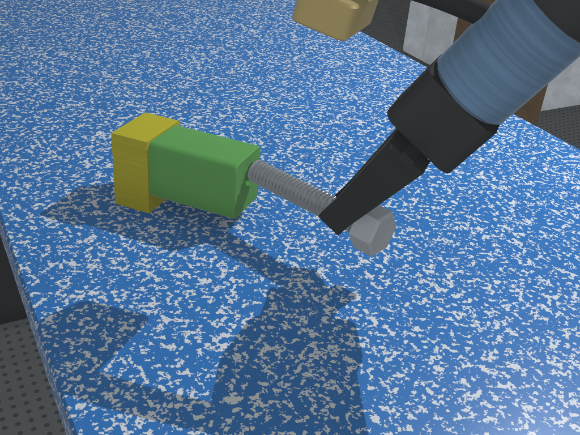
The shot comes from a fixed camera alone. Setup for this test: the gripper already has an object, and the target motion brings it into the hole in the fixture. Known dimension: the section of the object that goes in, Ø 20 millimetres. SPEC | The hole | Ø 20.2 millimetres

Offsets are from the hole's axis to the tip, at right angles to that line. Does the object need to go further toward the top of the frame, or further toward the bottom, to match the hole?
Further toward the bottom

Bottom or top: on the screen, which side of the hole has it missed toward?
top

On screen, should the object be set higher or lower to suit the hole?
lower

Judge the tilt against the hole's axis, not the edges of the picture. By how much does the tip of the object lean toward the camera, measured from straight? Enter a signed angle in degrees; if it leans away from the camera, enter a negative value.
-16°

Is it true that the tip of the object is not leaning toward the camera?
Yes

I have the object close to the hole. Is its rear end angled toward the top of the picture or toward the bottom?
Bottom

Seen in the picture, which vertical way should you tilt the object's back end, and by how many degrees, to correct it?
Up, 10°
